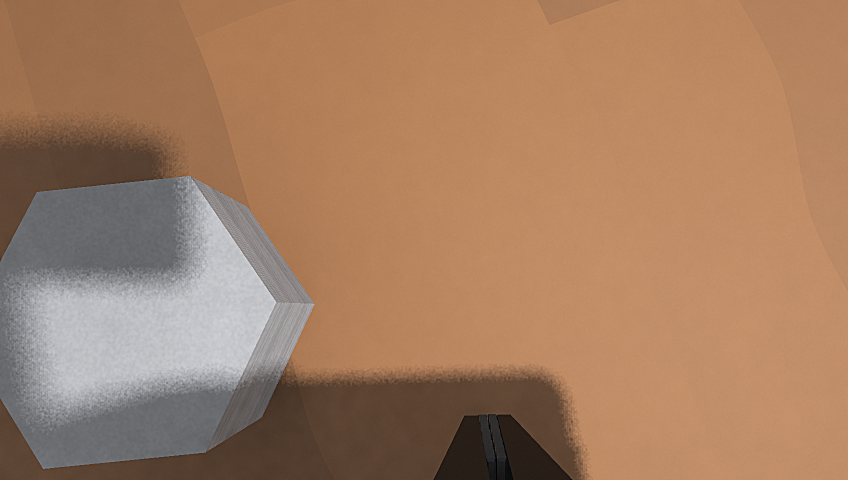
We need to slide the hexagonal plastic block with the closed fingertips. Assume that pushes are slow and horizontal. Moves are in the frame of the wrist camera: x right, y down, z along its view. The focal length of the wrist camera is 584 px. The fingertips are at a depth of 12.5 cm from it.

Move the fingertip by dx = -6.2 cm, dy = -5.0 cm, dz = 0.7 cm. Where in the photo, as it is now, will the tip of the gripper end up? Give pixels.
[212, 218]

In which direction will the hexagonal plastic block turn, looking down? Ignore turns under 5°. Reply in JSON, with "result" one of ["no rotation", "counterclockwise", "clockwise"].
{"result": "counterclockwise"}

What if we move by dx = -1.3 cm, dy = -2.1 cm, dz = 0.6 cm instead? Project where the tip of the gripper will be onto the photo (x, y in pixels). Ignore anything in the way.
[426, 347]

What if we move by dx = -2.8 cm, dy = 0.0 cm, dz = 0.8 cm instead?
[361, 436]
